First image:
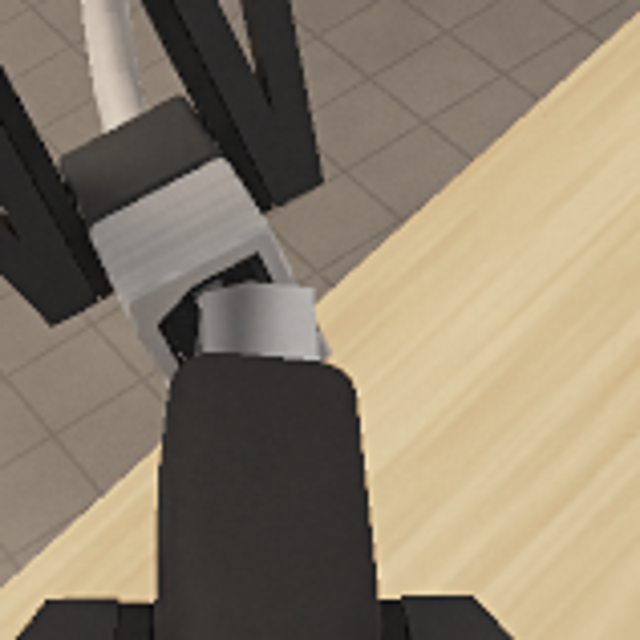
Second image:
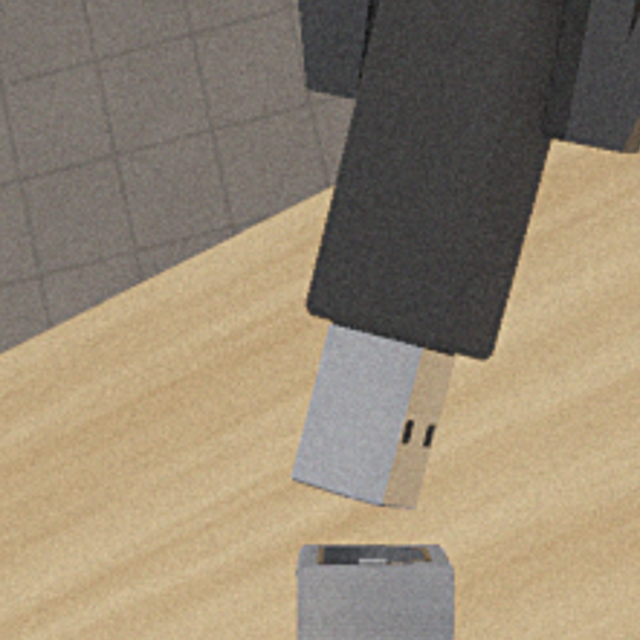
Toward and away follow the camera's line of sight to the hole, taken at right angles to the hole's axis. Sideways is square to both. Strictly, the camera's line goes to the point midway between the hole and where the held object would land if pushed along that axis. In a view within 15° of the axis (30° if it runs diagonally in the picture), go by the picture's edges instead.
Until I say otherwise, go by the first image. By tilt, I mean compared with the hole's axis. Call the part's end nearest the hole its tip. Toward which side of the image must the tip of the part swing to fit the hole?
Left
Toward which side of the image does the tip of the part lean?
Right
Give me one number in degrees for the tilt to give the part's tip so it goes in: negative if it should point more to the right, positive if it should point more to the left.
+15°
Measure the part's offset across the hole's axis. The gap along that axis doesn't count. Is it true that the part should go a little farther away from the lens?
Yes
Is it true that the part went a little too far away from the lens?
No
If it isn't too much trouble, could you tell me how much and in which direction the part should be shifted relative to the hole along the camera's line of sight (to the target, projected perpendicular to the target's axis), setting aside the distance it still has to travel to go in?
2.1 mm away from the camera
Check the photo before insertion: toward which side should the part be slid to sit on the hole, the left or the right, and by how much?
The left, 1.4 mm
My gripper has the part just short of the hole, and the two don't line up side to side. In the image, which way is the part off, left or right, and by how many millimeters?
Right, 1.4 mm
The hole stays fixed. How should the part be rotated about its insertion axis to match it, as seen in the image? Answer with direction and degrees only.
counterclockwise 31 degrees
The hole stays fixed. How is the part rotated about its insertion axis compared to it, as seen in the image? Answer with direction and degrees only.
clockwise 31 degrees
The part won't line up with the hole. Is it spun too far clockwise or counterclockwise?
It's spun 31° too far clockwise.
